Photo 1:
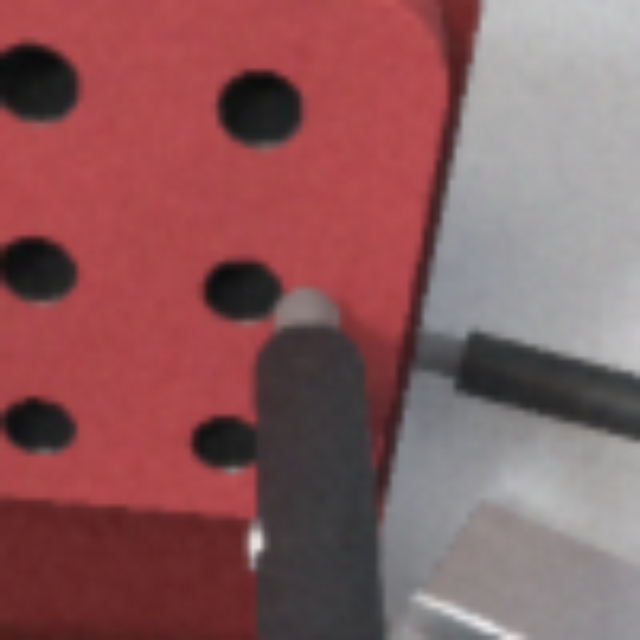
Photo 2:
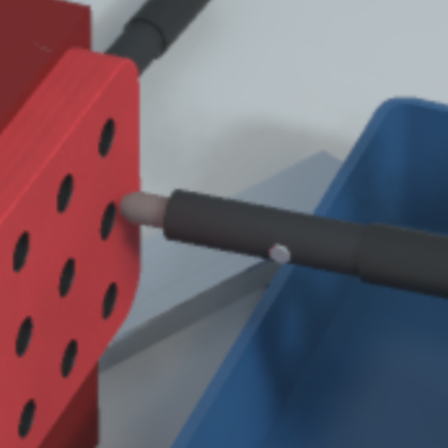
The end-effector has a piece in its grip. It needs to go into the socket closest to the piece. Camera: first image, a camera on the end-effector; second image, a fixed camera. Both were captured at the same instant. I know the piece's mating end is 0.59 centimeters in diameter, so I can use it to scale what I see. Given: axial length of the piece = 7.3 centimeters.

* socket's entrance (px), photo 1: (242, 291)
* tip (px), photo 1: (305, 303)
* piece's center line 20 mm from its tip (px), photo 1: (313, 449)
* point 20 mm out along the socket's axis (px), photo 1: (234, 440)
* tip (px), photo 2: (123, 204)
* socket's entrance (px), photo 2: (108, 220)
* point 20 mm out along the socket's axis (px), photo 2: (213, 245)
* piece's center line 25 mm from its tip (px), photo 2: (255, 230)
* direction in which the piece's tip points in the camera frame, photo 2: [-0.96, -0.18, 0.20]
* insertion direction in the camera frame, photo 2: [-0.95, -0.22, 0.22]
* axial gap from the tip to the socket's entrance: 1 mm
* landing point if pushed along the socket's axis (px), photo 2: (120, 204)
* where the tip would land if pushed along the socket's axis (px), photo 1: (305, 299)
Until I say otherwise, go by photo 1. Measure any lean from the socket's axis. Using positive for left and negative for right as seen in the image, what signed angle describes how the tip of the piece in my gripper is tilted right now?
2°
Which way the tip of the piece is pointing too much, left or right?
It points too much to the left.
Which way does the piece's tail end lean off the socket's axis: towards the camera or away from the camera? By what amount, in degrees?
1° towards
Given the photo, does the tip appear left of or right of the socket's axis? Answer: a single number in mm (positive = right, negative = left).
6
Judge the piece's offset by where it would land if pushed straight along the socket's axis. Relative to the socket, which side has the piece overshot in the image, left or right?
Right
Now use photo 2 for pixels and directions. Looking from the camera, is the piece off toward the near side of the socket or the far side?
Far side
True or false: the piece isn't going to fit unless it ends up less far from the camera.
True
